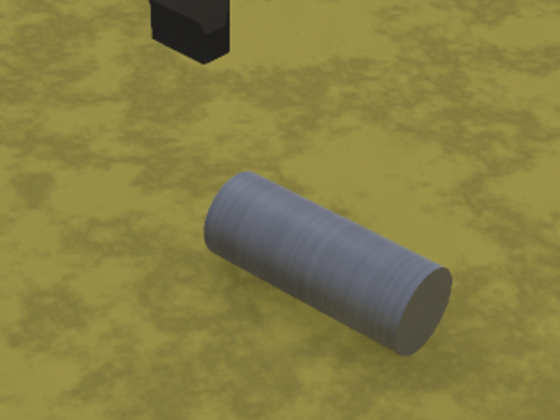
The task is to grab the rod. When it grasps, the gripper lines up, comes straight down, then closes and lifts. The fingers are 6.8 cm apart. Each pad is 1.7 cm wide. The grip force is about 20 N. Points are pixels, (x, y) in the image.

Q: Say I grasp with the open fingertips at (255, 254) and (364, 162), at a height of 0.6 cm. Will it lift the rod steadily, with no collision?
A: No.
